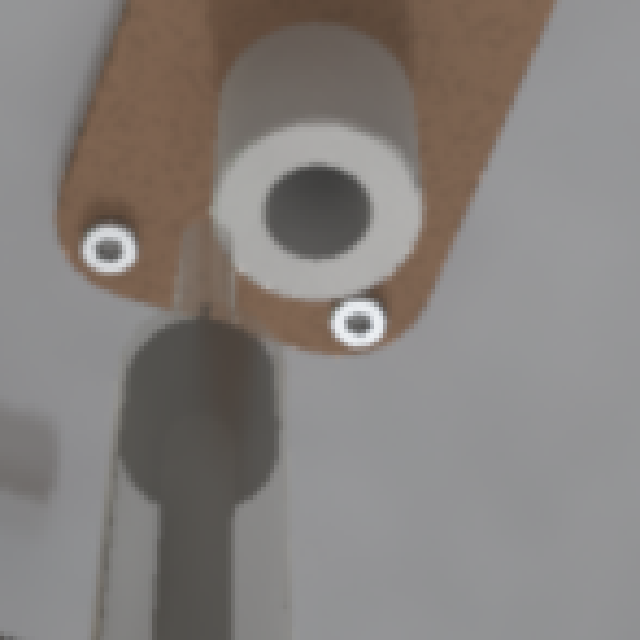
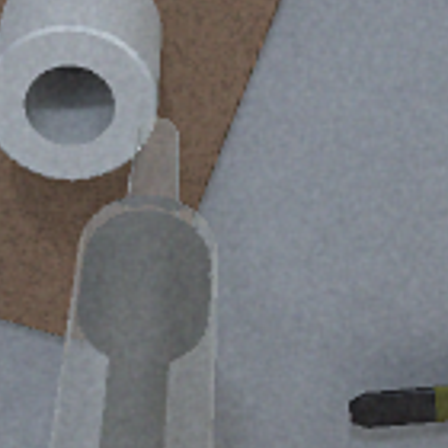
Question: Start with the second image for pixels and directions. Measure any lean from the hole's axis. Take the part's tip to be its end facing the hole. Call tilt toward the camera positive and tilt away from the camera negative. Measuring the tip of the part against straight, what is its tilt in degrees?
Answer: +4°
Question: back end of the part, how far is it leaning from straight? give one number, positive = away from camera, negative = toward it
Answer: +4°
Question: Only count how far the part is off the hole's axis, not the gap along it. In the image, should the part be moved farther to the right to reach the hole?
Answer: No
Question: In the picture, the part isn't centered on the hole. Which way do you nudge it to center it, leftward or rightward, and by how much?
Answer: Leftward, 8.3 mm
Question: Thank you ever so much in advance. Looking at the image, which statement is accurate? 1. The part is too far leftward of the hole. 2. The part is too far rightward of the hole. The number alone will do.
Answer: 2
